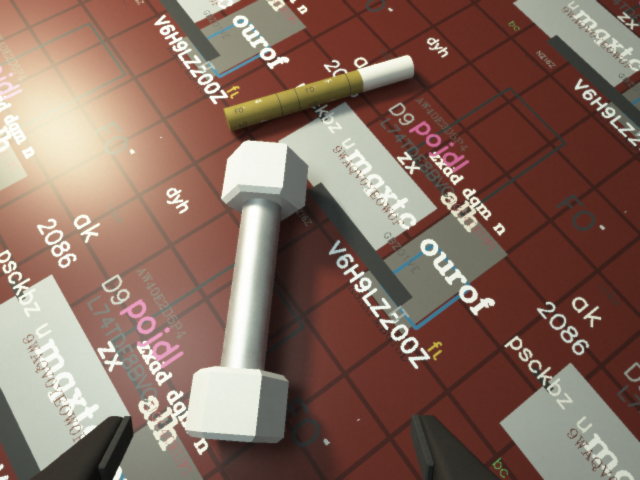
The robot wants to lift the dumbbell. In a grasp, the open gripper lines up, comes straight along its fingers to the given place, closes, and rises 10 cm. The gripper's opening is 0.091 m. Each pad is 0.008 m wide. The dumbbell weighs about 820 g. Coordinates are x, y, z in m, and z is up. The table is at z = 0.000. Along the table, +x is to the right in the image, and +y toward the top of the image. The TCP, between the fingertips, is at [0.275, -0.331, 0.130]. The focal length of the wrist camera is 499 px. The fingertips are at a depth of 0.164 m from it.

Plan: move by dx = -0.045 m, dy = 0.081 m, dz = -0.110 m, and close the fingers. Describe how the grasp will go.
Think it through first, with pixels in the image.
Open fingertips: [134, 280] and [289, 280]
Their height above the table: 0.020 m
Way in: clear.
The fingers overlap it by 0.021 m from their tips.
Width at the pads: 0.023 m
Once gripped, the pads press on it head-on.
Weight: about 820 g
Center of mass: [252, 284]
The pads can hold that.
Answer: It's held firmly, and lifts cleanly.

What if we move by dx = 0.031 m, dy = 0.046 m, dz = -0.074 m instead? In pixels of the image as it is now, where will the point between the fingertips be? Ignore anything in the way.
[346, 327]

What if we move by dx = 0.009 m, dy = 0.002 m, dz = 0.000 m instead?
[300, 417]

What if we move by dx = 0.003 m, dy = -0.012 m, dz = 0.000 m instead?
[282, 465]

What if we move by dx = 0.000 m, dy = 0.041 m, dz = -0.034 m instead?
[280, 322]

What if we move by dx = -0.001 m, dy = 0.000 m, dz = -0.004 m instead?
[271, 424]

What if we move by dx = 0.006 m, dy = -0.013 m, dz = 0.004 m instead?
[289, 466]

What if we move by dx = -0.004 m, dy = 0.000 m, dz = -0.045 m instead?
[270, 425]

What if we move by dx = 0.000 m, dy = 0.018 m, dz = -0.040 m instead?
[279, 379]
